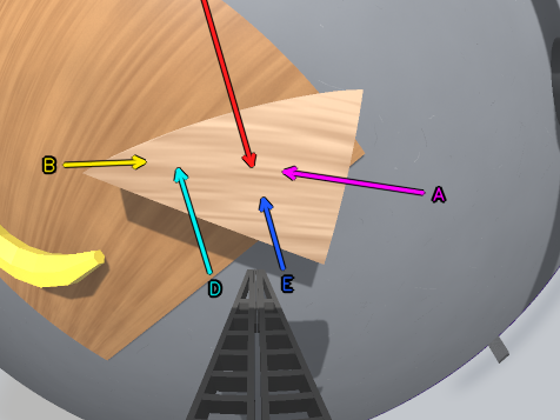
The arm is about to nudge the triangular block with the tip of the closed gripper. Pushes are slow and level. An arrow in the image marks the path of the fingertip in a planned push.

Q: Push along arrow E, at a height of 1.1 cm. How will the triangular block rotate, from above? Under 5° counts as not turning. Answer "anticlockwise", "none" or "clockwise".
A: anticlockwise
